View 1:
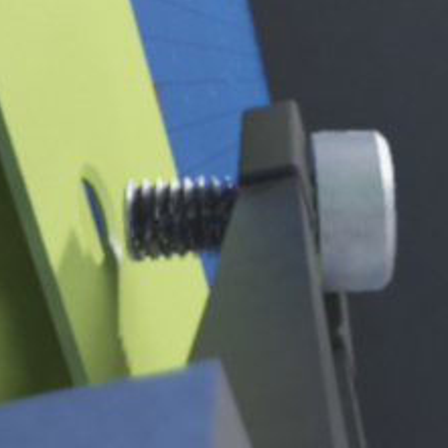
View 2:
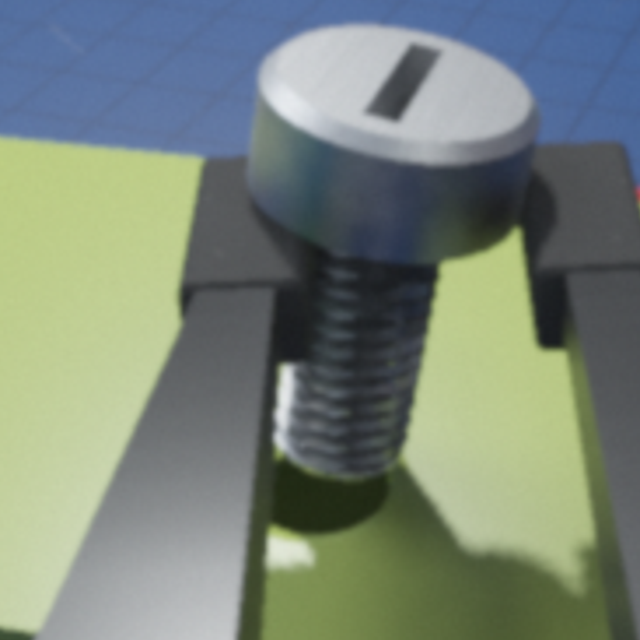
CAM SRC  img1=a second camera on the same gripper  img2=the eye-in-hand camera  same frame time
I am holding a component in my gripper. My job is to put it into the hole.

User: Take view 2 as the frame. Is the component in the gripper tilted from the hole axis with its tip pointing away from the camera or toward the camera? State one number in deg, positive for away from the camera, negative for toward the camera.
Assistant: -1

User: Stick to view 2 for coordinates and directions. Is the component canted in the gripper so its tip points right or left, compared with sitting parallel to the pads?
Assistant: Left

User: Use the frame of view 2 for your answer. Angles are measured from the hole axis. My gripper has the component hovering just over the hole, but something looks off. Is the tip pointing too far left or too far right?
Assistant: Too far left.

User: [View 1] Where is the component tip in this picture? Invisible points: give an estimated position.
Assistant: (129, 222)

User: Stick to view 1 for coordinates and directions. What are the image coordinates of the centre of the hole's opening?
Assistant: (100, 220)

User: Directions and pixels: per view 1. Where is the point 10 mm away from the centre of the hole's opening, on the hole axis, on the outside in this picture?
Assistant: (170, 205)

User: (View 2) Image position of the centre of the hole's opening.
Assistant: (320, 480)

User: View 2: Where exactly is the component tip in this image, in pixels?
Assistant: (341, 440)

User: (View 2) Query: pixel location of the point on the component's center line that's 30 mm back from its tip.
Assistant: (393, 147)

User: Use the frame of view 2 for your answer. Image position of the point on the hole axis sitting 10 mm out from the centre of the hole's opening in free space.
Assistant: (312, 392)

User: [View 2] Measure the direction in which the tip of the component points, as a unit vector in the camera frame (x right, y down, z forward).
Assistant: [-0.21, 0.86, 0.46]

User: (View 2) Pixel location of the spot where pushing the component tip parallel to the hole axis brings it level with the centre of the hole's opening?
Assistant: (343, 468)

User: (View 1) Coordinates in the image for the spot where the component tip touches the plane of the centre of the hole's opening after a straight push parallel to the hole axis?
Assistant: (106, 227)

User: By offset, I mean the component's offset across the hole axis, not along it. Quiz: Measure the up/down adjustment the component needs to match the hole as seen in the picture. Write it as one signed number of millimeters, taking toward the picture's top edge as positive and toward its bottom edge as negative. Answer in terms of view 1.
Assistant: +1.1 mm
